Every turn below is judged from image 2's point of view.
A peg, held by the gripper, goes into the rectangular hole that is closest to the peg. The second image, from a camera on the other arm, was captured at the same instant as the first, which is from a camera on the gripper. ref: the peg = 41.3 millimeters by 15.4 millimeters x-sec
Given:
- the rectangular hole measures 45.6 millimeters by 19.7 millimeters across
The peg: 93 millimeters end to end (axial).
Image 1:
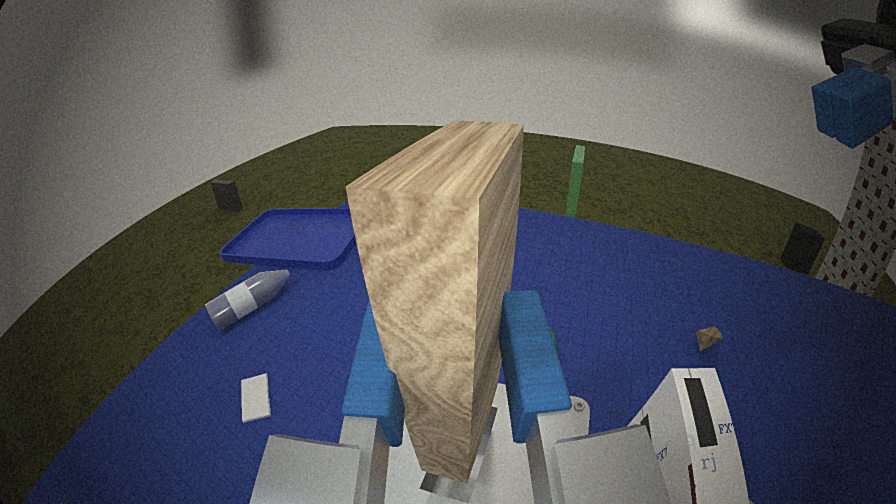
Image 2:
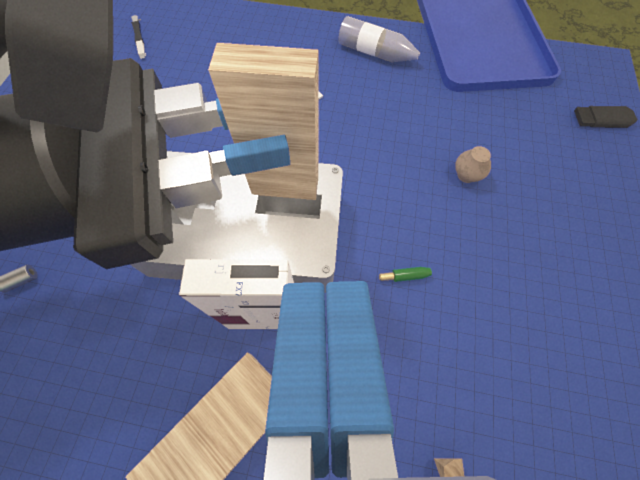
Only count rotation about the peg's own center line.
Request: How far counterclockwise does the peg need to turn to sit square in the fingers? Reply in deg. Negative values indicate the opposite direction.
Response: 19

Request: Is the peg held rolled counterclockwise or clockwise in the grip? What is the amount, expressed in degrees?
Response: Clockwise, 19°
